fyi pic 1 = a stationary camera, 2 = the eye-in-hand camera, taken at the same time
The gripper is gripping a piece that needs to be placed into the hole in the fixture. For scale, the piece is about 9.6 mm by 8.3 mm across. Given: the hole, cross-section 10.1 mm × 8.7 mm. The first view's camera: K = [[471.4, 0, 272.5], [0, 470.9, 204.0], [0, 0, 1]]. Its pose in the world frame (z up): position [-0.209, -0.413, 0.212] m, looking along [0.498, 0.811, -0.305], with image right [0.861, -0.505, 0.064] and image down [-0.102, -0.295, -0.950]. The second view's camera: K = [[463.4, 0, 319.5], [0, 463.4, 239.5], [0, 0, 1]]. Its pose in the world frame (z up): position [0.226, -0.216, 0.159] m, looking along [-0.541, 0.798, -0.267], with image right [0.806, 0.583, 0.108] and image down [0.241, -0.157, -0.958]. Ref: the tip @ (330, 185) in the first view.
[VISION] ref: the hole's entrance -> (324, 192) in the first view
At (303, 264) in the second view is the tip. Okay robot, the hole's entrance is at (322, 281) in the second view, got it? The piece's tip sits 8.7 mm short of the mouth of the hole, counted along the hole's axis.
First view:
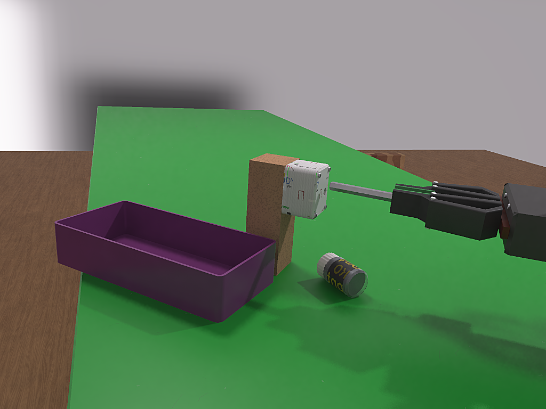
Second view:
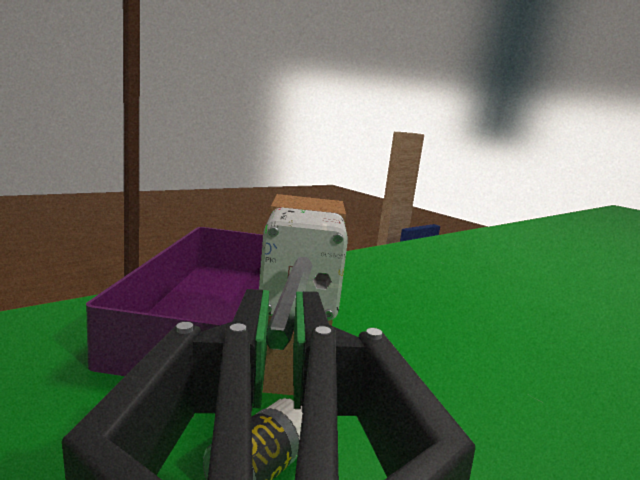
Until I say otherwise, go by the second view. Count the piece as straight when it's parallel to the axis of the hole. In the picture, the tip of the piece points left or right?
right
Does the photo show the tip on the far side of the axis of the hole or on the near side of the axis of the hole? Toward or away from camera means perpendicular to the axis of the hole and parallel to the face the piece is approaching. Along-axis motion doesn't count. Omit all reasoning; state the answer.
near side
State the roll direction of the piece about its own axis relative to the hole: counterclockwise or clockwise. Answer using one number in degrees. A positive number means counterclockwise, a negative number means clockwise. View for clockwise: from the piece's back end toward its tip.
2
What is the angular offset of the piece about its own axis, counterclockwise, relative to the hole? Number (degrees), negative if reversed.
2
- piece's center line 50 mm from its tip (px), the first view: (376, 194)
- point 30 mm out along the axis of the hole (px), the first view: (351, 196)
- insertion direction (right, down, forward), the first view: [-0.91, -0.18, 0.36]
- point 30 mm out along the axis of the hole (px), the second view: (322, 303)
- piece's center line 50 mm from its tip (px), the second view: (289, 302)
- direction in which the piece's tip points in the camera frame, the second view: [0.07, -0.26, 0.96]
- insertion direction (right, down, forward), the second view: [0.00, -0.27, 0.96]
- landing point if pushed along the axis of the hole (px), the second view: (303, 259)
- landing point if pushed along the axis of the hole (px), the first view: (322, 184)
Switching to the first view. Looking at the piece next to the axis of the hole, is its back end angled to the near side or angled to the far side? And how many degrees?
near side, 4°
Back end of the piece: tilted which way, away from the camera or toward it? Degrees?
Toward the camera, 4°
